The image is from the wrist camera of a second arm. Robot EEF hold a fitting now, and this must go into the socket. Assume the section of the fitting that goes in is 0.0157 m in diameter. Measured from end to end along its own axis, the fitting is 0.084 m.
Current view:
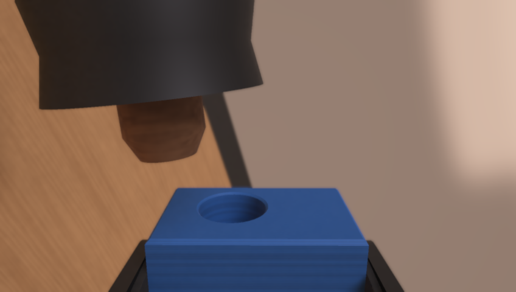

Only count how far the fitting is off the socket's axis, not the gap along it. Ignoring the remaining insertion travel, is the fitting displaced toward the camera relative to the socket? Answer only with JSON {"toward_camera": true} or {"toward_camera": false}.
{"toward_camera": true}

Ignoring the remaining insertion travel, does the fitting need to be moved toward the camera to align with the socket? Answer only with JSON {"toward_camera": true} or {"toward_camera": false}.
{"toward_camera": false}

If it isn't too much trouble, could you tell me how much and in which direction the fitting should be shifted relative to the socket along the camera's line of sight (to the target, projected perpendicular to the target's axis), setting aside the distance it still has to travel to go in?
12.4 mm away from the camera

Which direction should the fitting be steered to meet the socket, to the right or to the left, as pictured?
It should be steered to the right.

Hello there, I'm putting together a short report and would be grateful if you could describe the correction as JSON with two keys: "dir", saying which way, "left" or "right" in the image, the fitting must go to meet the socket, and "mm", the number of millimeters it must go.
{"dir": "right", "mm": 13.3}

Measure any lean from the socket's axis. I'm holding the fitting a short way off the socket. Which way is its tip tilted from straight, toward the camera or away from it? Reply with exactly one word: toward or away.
toward

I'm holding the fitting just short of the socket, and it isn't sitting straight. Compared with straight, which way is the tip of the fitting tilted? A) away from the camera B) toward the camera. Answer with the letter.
B

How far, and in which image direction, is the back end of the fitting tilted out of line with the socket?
5° to the left

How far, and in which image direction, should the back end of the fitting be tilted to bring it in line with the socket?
5° to the right
